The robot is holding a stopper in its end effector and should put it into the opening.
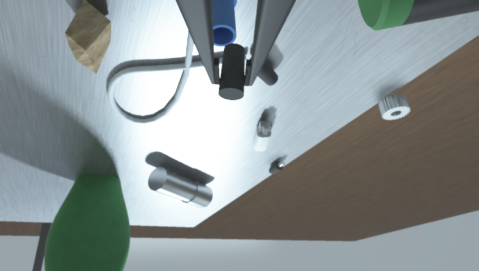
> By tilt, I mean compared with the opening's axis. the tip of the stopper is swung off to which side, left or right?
right
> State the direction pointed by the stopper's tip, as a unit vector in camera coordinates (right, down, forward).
[0.06, -0.93, 0.36]
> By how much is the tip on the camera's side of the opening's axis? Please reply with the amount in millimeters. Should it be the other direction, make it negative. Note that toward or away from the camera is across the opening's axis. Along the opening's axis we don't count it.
-0.7
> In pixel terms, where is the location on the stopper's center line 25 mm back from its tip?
(231, 92)
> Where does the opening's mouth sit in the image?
(221, 36)
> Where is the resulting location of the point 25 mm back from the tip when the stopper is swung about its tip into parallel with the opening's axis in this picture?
(237, 89)
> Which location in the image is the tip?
(234, 49)
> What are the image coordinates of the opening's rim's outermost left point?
(209, 36)
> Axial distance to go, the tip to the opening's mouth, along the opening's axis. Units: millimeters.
9.1 mm
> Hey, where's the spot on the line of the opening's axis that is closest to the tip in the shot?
(222, 49)
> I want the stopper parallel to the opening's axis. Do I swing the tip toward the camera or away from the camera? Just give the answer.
away
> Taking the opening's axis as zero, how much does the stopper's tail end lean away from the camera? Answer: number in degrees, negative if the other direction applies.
+6
